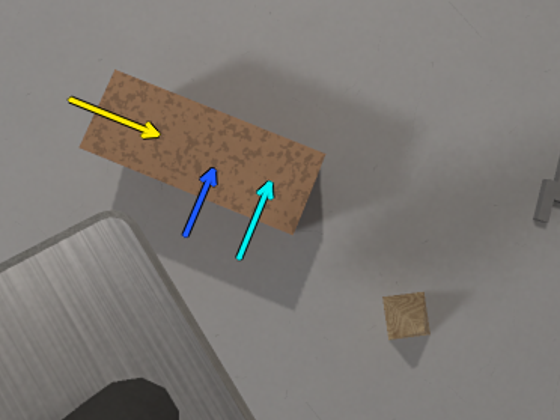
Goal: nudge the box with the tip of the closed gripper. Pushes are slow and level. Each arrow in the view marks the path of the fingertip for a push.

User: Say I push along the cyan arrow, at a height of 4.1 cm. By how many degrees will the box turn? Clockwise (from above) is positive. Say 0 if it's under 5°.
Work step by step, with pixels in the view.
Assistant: The push goes from (239, 257) to (269, 183).
In the view, it goes mostly up.
The center of mass is at (213, 159).
The push's line passes right of the center of mass.
Pushing up, right of the center of mass, turns it counterclockwise.
Answer: -34
